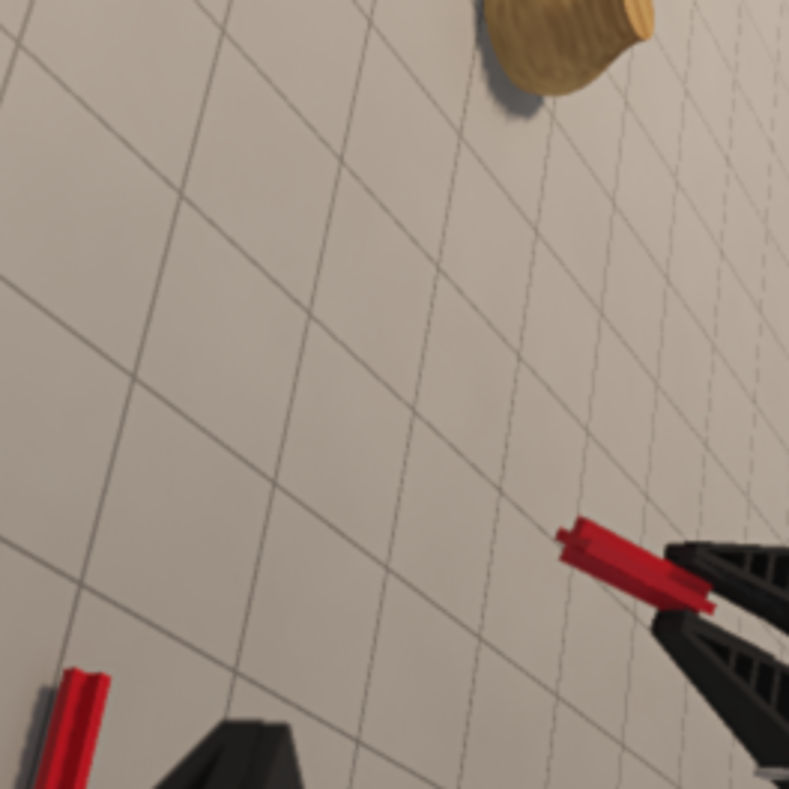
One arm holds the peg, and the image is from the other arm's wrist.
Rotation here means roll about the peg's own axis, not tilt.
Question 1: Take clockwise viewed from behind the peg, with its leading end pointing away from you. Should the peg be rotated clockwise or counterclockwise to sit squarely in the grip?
Clockwise
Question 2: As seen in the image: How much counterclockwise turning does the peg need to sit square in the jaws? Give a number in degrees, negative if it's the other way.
19
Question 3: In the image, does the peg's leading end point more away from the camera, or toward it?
Toward
